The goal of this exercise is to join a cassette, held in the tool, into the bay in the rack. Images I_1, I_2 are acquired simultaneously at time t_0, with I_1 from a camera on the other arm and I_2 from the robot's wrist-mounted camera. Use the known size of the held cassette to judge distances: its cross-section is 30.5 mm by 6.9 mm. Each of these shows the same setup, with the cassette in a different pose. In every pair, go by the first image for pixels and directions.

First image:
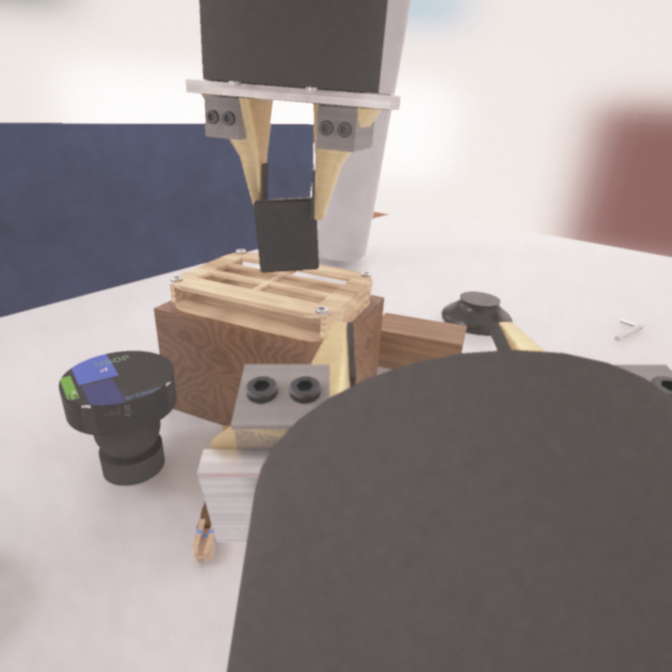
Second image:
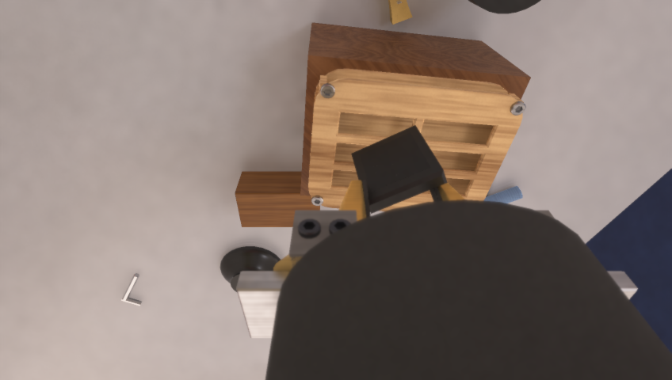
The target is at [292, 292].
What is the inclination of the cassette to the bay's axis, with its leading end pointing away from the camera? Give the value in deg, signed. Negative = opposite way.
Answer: -2.5

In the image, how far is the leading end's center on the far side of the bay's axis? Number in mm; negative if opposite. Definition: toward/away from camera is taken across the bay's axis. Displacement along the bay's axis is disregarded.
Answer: 3.2

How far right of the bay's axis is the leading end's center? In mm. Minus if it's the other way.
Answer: -1.6

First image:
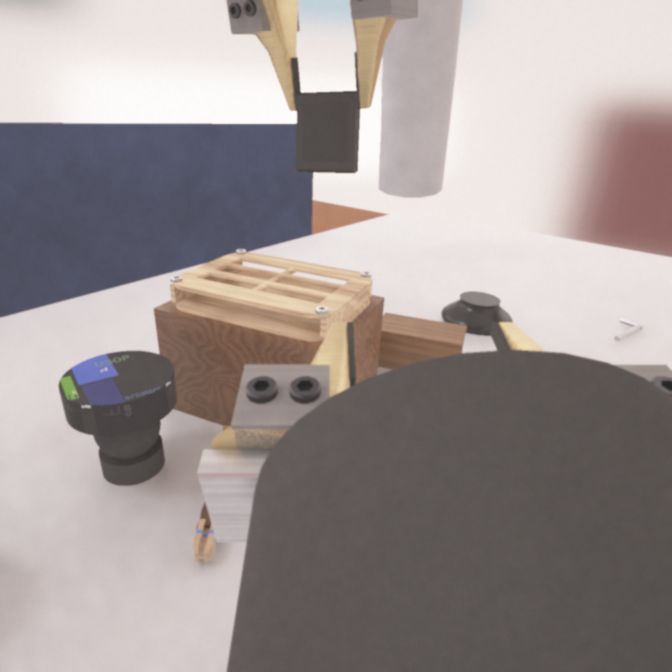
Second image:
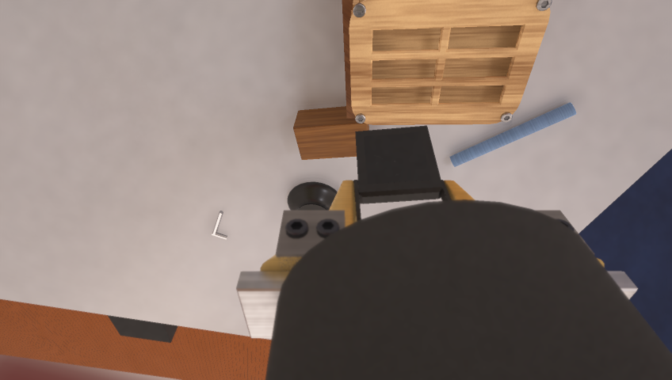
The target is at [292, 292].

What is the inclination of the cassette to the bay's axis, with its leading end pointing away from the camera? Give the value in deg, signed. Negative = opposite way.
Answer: -8.5

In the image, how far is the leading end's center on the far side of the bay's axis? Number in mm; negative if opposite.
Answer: 10.9

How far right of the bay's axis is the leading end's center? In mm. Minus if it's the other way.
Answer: 15.9
